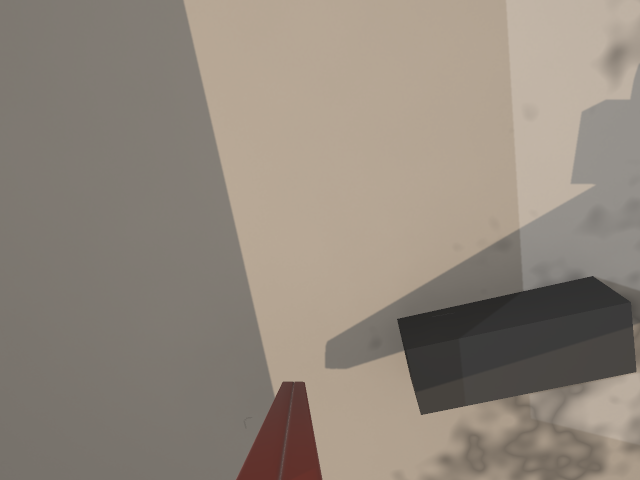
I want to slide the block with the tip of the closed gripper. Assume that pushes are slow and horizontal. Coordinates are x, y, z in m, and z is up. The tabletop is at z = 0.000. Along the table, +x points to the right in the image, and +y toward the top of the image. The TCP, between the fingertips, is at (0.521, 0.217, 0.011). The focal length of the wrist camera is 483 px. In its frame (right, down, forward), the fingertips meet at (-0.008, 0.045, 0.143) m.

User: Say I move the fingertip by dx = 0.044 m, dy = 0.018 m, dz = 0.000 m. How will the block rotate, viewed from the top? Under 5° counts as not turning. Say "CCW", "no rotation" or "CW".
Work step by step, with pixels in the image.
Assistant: The push goes from (294, 392) to (448, 340).
In the image, it goes mostly right.
The center of mass is at (509, 343).
The push's line passes above the center of mass.
Pushing right, above the center of mass, turns it clockwise.
Answer: CW
